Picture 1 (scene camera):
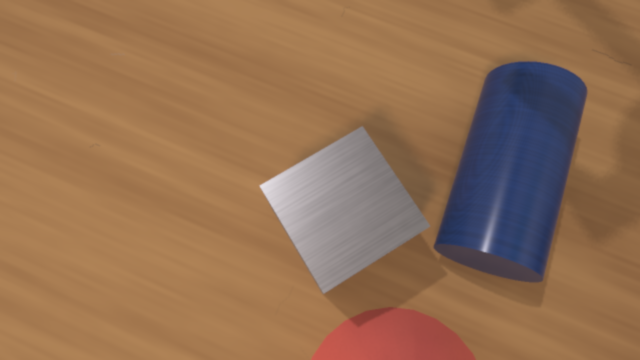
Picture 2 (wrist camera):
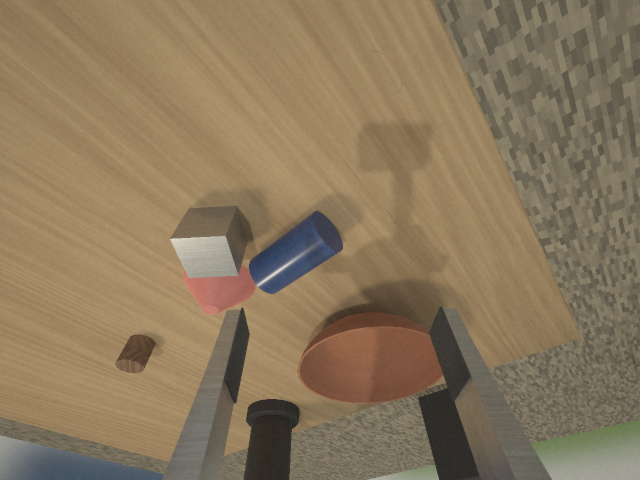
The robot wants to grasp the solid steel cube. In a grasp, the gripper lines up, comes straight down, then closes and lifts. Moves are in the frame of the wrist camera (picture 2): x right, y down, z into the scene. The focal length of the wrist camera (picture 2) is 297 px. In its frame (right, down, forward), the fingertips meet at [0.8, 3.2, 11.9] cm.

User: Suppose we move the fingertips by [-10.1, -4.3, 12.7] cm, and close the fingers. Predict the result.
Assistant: It's held firmly, and lifts cleanly.

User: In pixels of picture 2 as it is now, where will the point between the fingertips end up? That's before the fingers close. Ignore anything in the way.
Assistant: [208, 227]

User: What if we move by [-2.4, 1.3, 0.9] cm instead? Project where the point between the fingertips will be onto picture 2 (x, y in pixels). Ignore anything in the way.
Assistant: [284, 345]

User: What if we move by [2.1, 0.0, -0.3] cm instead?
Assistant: [395, 322]

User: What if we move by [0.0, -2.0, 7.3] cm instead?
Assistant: [333, 259]

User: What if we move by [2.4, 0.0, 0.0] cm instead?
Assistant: [400, 320]

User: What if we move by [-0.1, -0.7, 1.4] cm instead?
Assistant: [336, 296]

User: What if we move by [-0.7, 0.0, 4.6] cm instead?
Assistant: [322, 298]

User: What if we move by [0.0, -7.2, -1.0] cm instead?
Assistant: [342, 133]

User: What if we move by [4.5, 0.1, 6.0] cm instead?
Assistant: [409, 294]
